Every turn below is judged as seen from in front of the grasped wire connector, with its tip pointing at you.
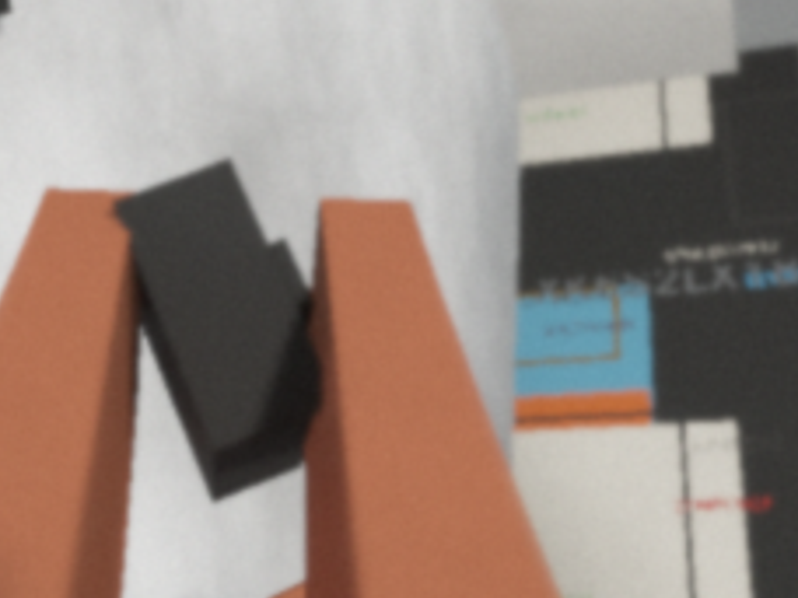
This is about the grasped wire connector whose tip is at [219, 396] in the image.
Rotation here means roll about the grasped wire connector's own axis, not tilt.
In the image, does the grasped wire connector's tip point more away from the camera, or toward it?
away
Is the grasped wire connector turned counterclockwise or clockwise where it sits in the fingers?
clockwise
